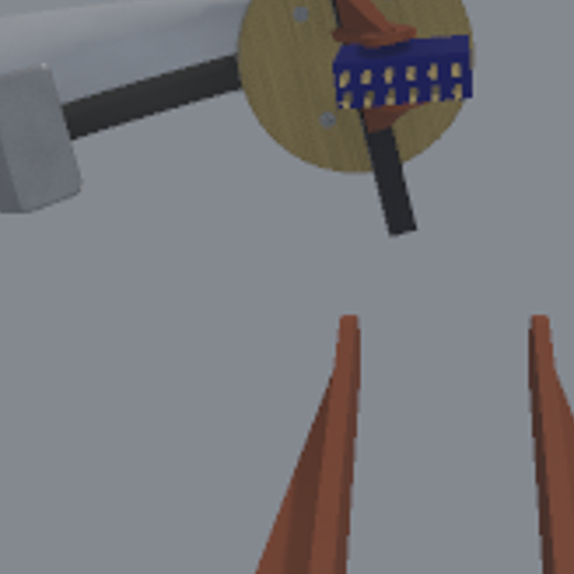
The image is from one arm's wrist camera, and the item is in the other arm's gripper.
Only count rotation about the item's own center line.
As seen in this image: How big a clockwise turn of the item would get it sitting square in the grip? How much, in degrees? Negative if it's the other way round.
-8

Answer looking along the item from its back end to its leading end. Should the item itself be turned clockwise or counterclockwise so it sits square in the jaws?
clockwise
